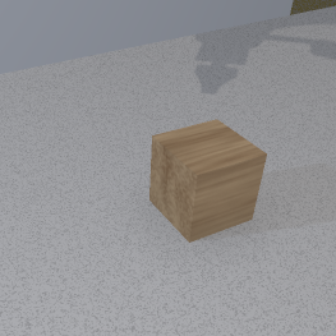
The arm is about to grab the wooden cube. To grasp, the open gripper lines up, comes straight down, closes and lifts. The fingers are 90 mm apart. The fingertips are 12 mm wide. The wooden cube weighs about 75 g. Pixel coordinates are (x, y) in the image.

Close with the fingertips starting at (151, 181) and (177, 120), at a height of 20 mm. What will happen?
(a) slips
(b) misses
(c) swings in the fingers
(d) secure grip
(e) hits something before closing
e
